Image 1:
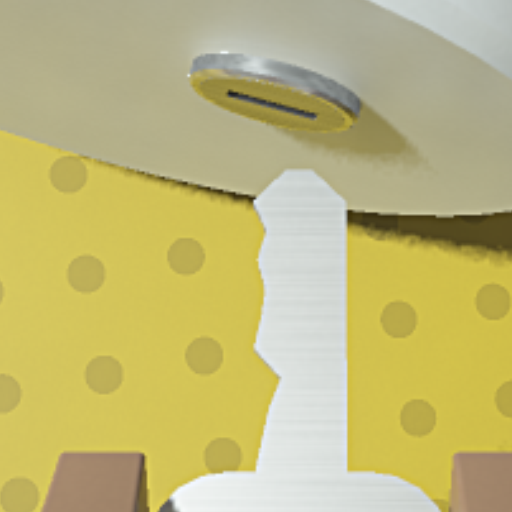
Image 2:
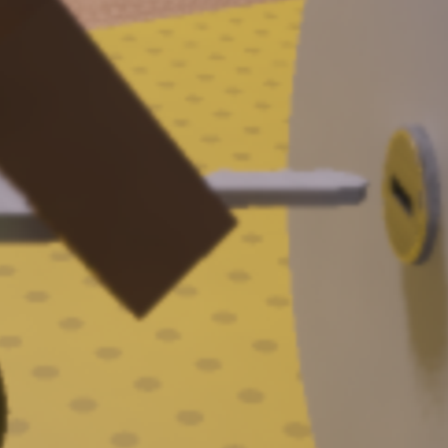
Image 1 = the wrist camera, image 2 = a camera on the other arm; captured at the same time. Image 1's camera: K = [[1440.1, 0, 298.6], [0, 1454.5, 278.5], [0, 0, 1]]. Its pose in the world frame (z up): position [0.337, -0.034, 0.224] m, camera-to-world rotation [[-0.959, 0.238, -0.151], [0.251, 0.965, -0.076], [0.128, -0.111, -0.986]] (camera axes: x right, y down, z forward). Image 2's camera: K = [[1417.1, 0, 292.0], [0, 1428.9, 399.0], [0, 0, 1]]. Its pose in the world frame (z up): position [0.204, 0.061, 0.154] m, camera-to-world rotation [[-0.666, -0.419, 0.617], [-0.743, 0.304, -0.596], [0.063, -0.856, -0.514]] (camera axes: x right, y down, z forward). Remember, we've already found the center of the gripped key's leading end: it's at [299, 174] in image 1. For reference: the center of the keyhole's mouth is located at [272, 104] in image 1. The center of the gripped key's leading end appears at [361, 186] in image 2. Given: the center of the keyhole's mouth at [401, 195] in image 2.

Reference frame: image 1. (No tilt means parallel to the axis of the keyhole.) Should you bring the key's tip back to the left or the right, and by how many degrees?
The right, 13°
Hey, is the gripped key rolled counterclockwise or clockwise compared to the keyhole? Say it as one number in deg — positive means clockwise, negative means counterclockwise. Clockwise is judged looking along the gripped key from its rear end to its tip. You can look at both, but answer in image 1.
-8
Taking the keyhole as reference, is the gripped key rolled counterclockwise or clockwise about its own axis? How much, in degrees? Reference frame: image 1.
8 degrees counterclockwise
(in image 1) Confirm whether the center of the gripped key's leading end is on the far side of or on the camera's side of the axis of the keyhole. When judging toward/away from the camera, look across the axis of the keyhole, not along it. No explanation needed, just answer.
camera's side
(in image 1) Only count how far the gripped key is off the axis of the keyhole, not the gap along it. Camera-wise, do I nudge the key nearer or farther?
farther
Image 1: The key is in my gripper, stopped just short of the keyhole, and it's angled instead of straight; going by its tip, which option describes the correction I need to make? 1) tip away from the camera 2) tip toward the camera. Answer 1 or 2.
2
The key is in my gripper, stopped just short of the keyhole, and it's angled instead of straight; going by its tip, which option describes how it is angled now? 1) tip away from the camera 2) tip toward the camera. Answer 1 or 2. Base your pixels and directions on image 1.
1
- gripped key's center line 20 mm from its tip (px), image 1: [299, 381]
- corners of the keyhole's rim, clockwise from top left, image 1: [228, 89], [318, 113], [314, 119], [226, 95]
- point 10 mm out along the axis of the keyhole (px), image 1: [247, 202]
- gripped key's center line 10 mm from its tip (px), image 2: [287, 187]
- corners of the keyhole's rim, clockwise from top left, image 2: [392, 172], [414, 201], [411, 220], [390, 190]
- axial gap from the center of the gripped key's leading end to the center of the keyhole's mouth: 7 mm
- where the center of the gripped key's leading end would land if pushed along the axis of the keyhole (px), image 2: [414, 184]
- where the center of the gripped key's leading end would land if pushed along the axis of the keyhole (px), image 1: [315, 108]
